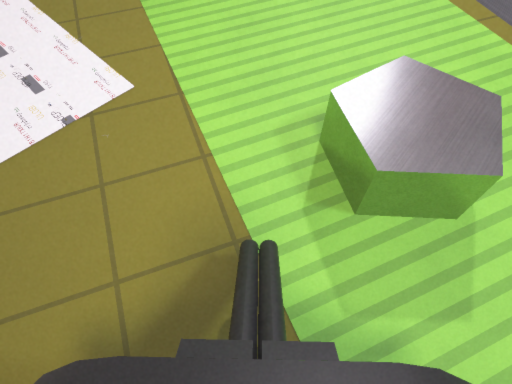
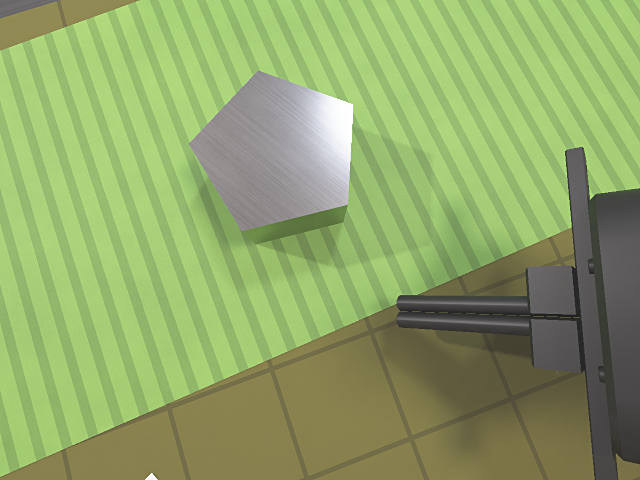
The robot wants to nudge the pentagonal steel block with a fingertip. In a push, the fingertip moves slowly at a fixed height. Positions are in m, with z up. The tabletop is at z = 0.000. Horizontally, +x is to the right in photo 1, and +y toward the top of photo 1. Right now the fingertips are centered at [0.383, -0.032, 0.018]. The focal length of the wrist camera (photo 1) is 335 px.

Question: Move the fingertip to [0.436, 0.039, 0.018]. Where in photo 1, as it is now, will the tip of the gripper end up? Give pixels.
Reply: [360, 127]

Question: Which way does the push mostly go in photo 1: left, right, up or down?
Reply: up

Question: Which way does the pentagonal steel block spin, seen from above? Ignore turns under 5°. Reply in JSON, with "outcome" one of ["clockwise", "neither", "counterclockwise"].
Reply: {"outcome": "clockwise"}
